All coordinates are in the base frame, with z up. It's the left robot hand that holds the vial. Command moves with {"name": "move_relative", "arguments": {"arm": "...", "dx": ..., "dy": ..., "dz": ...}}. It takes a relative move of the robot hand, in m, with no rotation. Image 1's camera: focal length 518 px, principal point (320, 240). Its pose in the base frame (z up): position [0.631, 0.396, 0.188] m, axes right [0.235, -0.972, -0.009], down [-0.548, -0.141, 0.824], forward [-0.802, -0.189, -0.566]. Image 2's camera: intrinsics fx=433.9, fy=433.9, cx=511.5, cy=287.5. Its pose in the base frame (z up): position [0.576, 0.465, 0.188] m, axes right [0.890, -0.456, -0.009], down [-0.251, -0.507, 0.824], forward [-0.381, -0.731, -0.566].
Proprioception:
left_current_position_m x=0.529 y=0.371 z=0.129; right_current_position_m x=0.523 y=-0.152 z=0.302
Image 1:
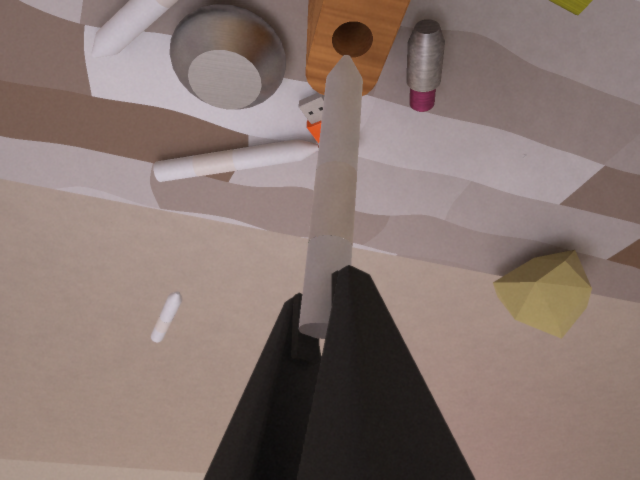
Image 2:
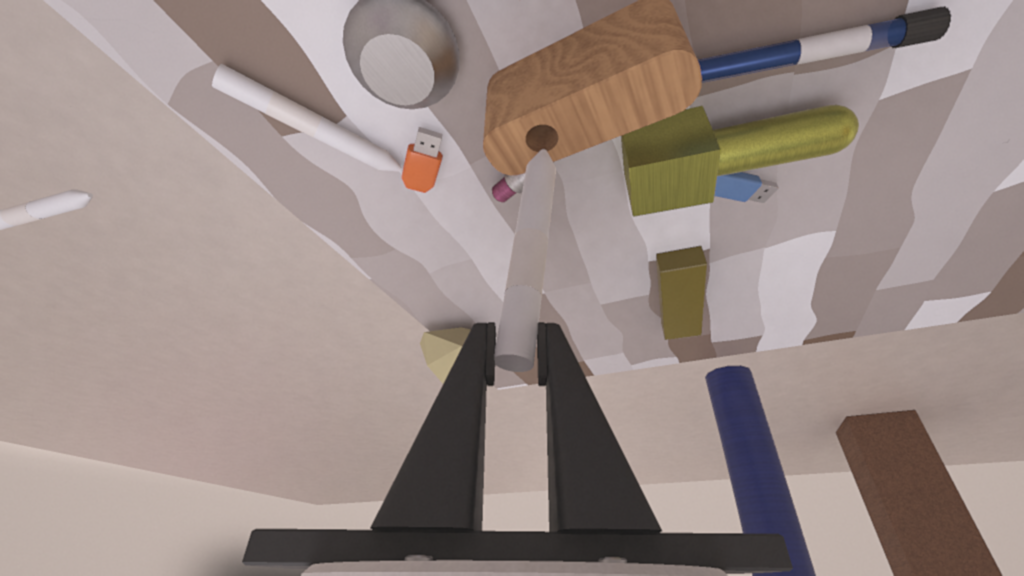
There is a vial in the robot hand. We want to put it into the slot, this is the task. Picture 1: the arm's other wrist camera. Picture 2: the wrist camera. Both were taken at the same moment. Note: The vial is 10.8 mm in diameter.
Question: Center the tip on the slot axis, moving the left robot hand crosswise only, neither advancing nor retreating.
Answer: {"name": "move_relative", "arguments": {"arm": "left", "dx": -0.002, "dy": -0.003, "dz": 0.000}}
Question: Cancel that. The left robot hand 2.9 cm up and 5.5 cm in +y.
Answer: {"name": "move_relative", "arguments": {"arm": "left", "dx": 0.000, "dy": 0.055, "dz": 0.029}}
